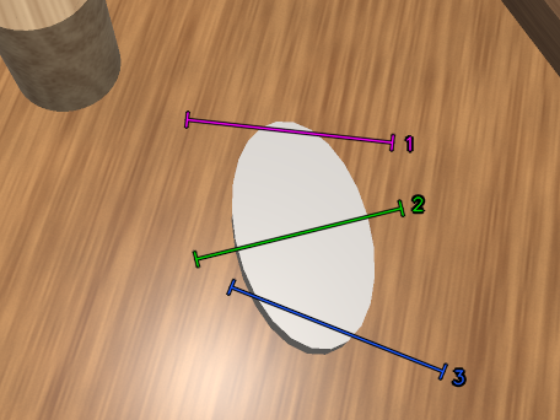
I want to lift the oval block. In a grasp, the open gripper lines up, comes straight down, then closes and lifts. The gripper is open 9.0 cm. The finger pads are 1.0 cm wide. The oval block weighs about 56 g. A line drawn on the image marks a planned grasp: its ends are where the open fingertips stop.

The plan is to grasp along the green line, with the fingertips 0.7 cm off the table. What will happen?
It's held firmly, and lifts cleanly.
